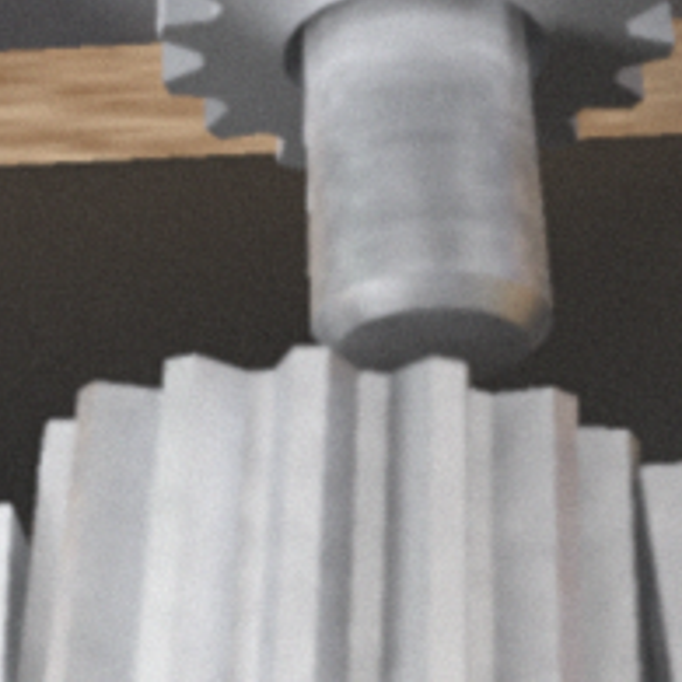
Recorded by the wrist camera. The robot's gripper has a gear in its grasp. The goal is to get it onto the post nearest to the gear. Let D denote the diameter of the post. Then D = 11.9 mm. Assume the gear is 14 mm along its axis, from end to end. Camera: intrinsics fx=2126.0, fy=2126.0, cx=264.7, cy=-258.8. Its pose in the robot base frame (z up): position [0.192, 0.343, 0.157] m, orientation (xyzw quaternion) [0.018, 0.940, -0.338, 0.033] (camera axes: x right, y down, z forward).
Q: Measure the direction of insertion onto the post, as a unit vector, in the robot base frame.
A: [0.00, -1.00, 0.00]
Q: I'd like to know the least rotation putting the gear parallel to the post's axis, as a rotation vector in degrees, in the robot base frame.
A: [2, 0, 4]
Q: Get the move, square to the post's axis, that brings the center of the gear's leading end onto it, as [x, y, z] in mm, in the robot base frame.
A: [-4.6, 0.0, -1.9]
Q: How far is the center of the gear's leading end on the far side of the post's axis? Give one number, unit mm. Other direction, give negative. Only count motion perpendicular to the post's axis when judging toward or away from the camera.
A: -1.9
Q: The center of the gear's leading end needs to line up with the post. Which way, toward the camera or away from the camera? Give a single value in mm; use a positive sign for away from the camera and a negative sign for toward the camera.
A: 1.9
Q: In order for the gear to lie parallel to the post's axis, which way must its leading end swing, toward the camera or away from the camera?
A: Away
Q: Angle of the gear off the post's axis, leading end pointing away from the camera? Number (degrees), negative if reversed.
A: -2
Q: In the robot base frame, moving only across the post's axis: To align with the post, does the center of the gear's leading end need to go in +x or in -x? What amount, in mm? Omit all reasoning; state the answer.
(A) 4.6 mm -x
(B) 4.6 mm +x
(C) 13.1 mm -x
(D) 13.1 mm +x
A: A
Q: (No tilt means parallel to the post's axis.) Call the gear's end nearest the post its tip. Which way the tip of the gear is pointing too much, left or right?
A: It points too much to the right.
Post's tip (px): [433, 348]
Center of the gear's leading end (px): [343, 464]
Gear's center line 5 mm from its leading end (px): [339, 575]
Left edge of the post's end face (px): [337, 351]
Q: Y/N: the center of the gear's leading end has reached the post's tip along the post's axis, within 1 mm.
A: No
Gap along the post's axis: 6.3 mm
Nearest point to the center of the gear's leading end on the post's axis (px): [442, 475]
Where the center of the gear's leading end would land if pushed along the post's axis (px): [339, 335]
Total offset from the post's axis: 4.9 mm
